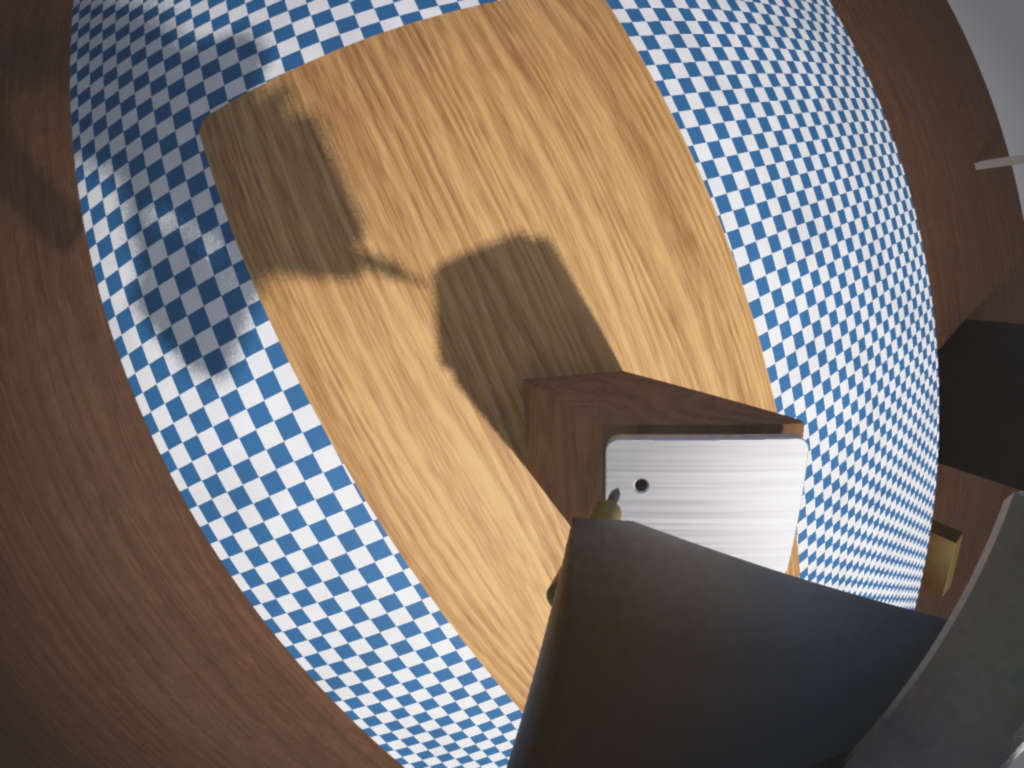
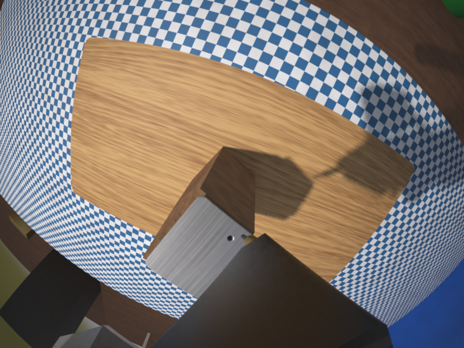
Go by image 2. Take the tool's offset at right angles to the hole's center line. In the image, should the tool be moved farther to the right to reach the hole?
No
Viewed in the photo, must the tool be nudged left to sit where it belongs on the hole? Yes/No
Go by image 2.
Yes
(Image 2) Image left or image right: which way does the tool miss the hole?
Image right
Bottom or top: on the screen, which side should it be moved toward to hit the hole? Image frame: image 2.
bottom
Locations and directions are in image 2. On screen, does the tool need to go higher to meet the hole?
No
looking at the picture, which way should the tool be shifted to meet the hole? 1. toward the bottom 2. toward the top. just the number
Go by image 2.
1
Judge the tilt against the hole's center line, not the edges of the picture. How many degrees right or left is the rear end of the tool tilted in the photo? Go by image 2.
3° right.
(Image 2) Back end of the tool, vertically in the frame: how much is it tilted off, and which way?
5°, up
